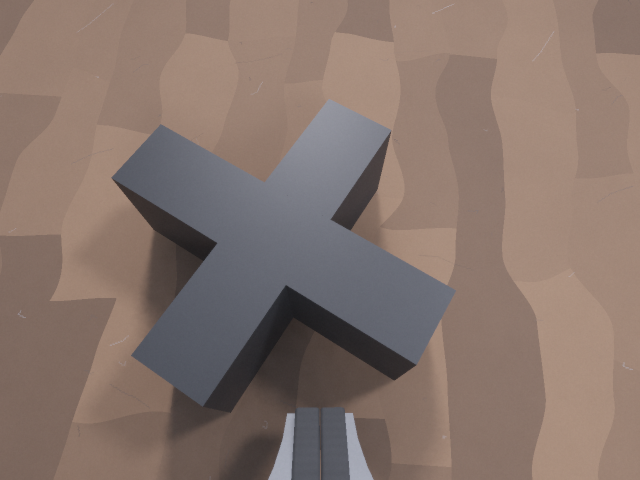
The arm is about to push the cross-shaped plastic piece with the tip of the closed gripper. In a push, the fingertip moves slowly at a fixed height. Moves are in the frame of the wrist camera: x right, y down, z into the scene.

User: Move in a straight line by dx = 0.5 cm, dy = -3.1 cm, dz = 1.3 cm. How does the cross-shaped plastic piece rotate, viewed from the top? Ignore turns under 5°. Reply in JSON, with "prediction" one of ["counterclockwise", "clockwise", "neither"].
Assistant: {"prediction": "counterclockwise"}

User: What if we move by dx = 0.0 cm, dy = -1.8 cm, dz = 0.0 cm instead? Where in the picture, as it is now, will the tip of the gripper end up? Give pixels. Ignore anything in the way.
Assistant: (320, 352)

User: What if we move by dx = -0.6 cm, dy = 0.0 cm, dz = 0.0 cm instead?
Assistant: (296, 423)

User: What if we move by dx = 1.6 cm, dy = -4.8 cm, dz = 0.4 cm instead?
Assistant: (377, 240)

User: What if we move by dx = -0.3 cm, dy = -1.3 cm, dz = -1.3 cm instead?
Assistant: (309, 387)

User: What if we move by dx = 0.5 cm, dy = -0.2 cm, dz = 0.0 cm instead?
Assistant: (340, 413)
